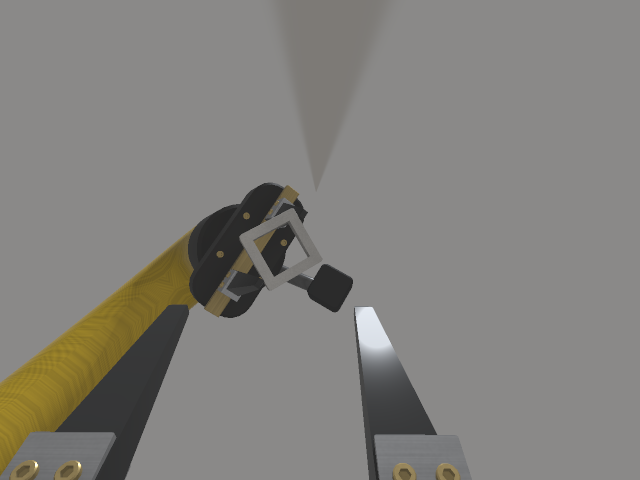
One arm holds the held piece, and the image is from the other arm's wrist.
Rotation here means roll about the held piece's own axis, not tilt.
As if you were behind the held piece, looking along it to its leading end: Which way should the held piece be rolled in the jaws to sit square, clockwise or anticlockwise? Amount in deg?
Clockwise, 28 deg
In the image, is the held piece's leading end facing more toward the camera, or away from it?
Toward
